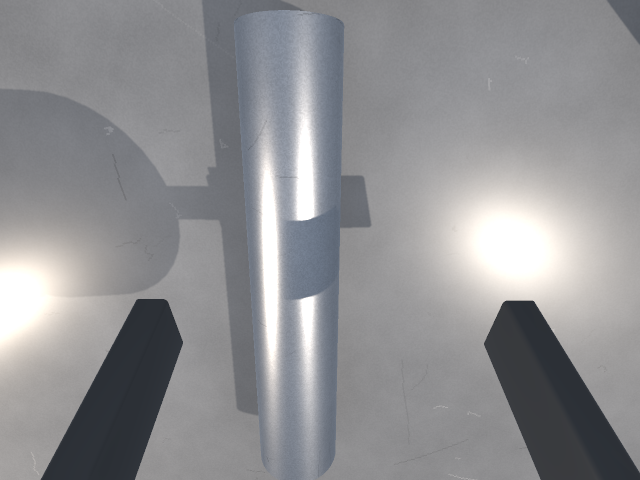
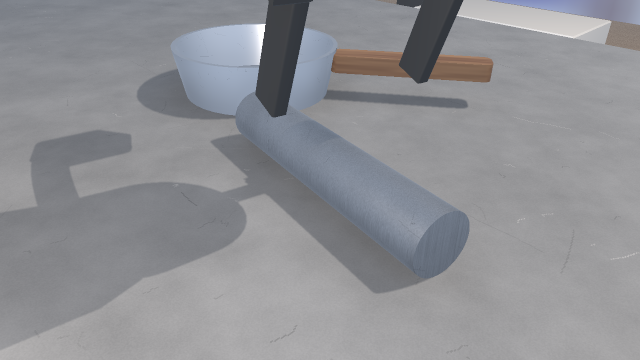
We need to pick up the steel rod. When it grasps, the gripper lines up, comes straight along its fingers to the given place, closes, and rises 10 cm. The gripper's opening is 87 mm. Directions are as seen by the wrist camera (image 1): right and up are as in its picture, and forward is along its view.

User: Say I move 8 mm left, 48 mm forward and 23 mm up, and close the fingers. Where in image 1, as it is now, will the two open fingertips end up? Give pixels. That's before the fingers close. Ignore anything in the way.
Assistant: (203, 239) and (417, 239)

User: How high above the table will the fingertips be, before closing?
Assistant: 7 mm

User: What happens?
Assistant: It's held firmly, and lifts cleanly.

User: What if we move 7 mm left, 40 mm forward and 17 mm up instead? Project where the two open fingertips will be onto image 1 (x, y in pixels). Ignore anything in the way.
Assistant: (199, 256) and (424, 257)

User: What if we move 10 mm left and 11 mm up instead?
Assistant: (141, 282) and (457, 283)

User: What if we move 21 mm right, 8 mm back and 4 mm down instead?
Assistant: (248, 347) and (591, 348)

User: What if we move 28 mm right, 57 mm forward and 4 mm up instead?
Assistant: (292, 284) and (494, 285)

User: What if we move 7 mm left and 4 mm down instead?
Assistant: (149, 337) and (466, 338)

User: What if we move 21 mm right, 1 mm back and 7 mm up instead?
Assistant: (251, 296) and (569, 298)

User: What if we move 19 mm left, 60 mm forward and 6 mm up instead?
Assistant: (186, 277) and (383, 277)
